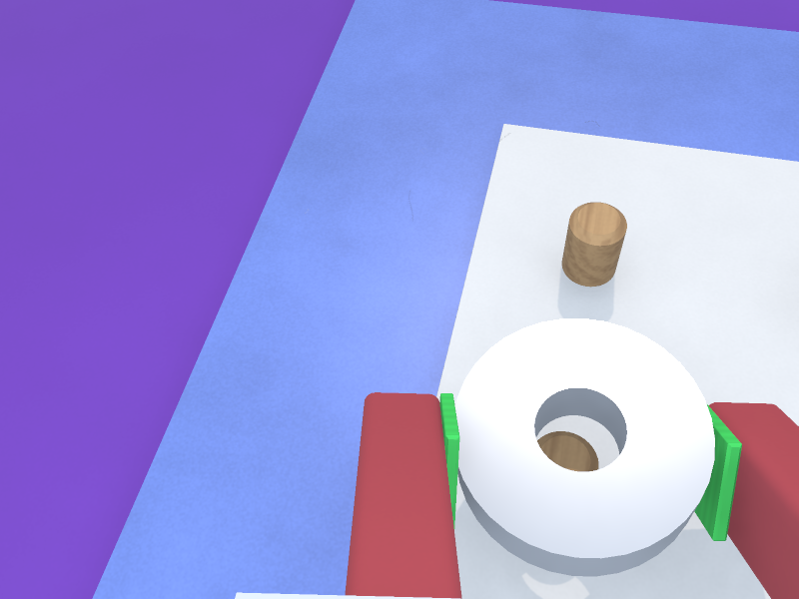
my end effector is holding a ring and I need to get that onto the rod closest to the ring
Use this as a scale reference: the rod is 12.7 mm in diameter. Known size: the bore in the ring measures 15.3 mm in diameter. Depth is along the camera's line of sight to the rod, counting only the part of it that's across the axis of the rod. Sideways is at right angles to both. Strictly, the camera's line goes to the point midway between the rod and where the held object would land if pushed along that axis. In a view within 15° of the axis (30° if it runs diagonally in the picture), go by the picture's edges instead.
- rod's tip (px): (564,458)
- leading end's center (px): (575,454)
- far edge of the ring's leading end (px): (603,353)
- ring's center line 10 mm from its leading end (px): (579,432)
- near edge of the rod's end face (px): (558,481)
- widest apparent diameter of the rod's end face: 52 px
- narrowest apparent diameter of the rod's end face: 46 px
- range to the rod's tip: 15.6 cm
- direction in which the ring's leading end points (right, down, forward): [0.12, 0.53, 0.84]
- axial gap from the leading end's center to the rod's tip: 1.9 mm
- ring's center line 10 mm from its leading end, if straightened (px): (583,430)
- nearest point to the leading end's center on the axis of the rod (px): (566,454)
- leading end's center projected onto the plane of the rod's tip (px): (574,458)
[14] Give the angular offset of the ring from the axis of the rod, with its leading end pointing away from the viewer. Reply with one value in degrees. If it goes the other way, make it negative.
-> 3
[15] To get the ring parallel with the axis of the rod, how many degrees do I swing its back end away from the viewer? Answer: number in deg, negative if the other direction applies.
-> 3
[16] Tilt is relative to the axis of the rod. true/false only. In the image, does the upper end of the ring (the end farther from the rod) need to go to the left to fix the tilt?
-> false
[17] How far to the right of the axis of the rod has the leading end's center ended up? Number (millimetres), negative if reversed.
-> 1.7
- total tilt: 4°
